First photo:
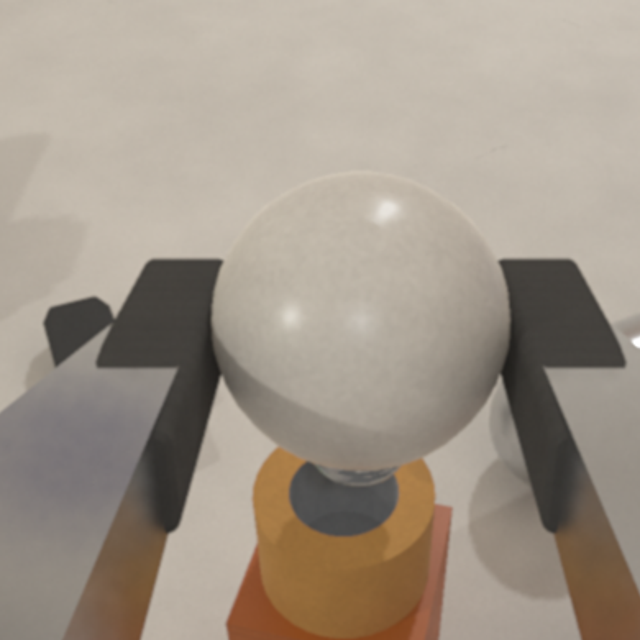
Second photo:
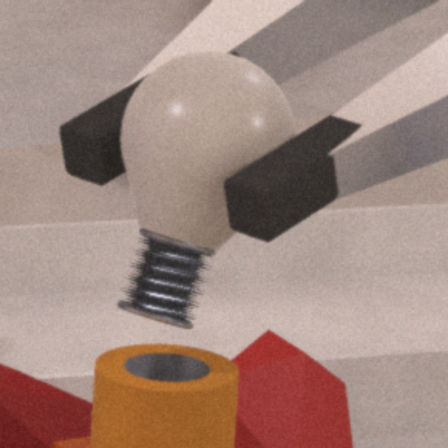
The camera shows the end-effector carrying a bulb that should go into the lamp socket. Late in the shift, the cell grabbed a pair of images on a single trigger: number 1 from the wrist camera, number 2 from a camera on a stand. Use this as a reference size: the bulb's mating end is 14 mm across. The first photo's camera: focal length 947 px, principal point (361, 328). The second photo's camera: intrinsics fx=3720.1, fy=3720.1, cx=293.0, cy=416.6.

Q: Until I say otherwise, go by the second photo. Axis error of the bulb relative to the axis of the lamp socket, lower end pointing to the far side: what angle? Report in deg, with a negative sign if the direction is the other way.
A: -15.5

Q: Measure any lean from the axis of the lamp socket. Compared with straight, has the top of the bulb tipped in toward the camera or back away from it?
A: It has tipped 15.5 degrees back away from the camera.

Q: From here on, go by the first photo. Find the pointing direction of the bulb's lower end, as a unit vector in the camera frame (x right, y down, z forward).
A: [-0.01, 0.47, 0.88]

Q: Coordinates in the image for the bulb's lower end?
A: (358, 437)

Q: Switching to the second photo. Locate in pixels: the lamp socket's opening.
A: (167, 367)

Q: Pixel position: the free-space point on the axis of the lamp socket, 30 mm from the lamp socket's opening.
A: (177, 197)

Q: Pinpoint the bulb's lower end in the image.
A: (154, 318)

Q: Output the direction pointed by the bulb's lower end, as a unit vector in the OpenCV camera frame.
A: [-0.29, 0.95, 0.07]

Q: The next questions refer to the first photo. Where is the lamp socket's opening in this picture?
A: (343, 491)

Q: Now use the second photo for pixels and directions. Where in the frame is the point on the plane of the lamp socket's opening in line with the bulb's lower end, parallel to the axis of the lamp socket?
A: (151, 366)

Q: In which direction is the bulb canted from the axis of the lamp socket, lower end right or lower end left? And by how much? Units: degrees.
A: left, 13.2°

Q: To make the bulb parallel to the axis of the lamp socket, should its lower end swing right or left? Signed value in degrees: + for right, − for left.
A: +13.2

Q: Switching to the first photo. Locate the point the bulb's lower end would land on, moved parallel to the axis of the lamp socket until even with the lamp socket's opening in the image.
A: (358, 480)

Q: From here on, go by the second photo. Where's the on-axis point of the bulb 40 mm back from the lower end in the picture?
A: (223, 89)

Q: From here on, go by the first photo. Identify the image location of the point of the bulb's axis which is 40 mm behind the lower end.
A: (361, 276)

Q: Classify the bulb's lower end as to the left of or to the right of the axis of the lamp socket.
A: right

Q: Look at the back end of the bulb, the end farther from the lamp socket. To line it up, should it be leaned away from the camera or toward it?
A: Away

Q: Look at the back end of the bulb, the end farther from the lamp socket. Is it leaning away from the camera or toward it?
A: Toward it

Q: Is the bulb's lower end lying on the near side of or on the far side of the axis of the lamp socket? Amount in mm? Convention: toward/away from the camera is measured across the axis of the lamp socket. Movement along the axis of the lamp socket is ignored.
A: far side, 1.8 mm
